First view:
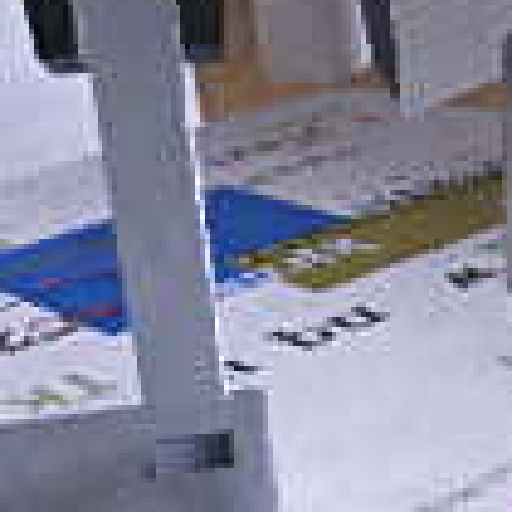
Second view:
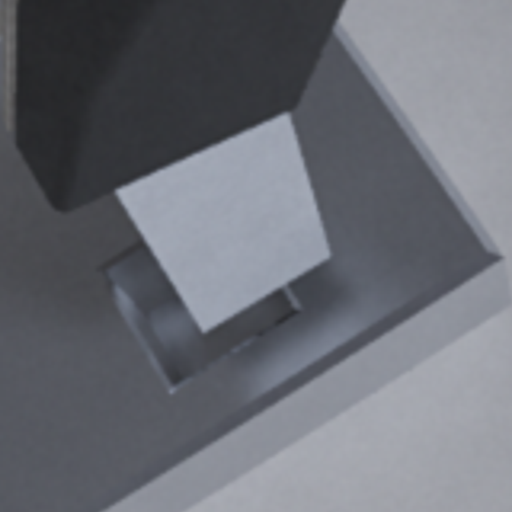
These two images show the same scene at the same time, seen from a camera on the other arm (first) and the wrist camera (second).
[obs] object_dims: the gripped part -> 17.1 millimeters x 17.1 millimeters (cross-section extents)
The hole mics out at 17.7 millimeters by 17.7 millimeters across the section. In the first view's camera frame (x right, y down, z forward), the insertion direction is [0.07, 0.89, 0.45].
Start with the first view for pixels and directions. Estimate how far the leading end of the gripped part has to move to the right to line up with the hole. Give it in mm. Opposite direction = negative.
-1

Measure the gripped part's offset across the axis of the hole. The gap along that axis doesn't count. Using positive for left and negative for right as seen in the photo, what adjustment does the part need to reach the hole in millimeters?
+1 mm

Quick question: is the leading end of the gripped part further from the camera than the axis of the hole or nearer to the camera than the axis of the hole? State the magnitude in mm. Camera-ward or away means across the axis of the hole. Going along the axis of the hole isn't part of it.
further, 7 mm

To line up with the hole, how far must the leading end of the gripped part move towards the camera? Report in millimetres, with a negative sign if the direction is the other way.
7

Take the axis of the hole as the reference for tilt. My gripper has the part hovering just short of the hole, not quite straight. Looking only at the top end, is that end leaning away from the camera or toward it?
Away from the camera.

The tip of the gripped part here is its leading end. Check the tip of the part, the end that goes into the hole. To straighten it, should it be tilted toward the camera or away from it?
Away from it

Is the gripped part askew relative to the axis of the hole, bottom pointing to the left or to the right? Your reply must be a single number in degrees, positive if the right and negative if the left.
-2

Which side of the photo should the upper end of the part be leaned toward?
The left.

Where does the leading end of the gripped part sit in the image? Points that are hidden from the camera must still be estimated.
[185, 391]

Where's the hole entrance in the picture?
[190, 453]

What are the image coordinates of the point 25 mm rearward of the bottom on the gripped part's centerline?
[169, 279]

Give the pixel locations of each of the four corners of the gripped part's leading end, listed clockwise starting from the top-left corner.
[147, 382], [225, 374], [225, 400], [143, 409]

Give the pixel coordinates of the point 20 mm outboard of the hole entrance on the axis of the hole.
[174, 368]

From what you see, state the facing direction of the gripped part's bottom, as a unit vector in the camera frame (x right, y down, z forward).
[0.05, 0.91, 0.40]

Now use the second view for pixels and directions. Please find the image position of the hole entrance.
[197, 288]

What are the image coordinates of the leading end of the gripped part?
[230, 234]

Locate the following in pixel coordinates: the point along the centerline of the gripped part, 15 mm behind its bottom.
[211, 192]

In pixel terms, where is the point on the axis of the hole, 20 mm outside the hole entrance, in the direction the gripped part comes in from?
[158, 240]

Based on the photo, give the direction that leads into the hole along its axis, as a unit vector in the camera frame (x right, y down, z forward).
[0.31, 0.24, 0.92]

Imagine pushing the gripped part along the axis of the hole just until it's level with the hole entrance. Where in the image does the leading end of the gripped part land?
[249, 263]

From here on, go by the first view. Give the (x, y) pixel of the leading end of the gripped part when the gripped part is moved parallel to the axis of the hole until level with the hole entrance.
[194, 439]
